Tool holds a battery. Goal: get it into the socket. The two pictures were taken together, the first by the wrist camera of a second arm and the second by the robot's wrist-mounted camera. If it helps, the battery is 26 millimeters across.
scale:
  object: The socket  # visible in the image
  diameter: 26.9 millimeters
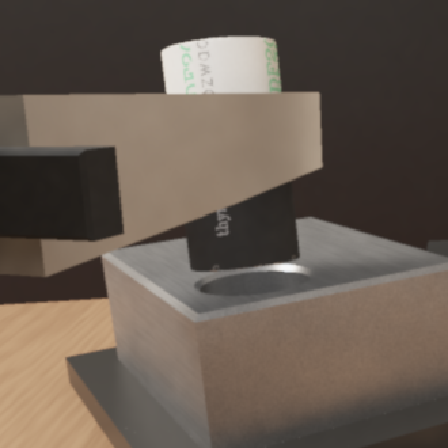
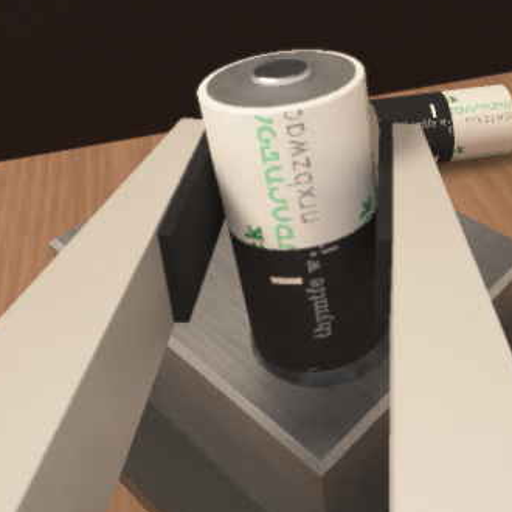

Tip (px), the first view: x=245, y=264
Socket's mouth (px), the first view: x=254, y=279
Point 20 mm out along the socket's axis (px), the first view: x=245, y=197
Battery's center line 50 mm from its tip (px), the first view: x=218, y=46
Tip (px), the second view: x=322, y=322
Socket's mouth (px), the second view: x=325, y=325
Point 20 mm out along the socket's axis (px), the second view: x=318, y=249
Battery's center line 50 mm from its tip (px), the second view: x=281, y=76
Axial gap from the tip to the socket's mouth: 4.6 mm
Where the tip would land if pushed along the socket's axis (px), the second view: x=323, y=338
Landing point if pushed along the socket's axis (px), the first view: x=248, y=282

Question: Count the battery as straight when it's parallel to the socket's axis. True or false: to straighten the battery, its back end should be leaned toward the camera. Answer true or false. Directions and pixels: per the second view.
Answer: true

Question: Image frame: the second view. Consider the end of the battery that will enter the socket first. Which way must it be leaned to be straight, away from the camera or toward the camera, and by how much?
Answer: Away from the camera, 7.2°

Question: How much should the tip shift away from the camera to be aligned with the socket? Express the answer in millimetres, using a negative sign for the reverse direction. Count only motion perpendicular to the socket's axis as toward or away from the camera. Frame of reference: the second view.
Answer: 3.4

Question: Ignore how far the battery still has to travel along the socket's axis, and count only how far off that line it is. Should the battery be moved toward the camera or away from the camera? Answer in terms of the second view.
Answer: away from the camera

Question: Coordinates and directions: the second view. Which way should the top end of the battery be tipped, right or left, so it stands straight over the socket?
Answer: It should be tipped right.

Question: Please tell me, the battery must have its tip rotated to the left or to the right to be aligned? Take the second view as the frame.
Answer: To the left.

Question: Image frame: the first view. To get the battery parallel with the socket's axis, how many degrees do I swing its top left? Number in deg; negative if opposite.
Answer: -0.6

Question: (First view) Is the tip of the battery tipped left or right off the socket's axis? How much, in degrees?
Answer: Right, 0.6 degrees
